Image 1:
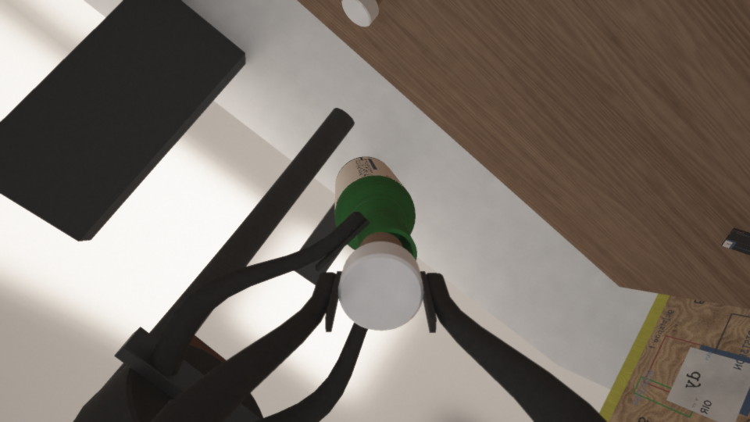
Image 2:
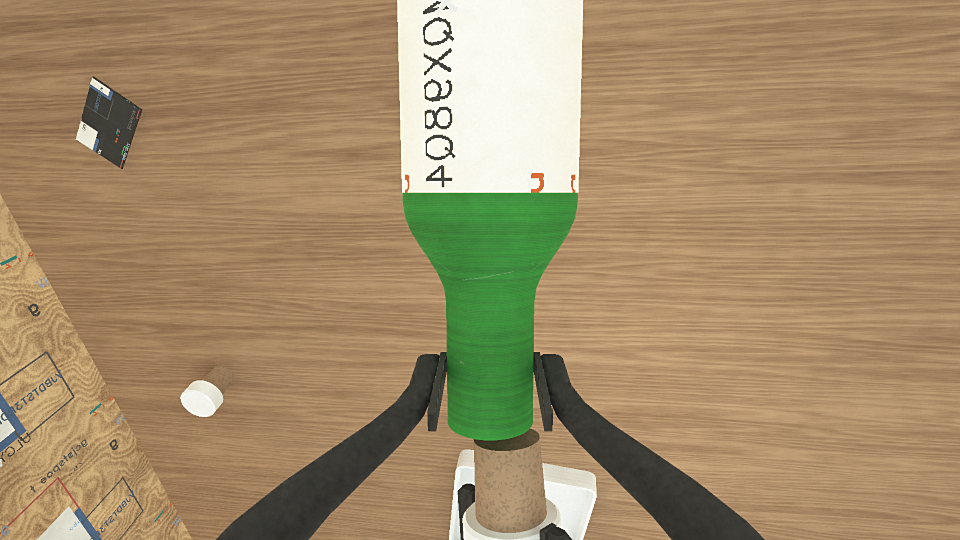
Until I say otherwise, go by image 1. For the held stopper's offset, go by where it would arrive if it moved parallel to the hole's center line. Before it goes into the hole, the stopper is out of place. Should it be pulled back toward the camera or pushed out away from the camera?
Pushed out
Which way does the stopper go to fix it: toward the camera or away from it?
Away from the camera, 4.0 mm.
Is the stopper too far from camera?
No
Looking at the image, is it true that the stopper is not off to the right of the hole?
Yes
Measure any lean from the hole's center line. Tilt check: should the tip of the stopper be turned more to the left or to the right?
left
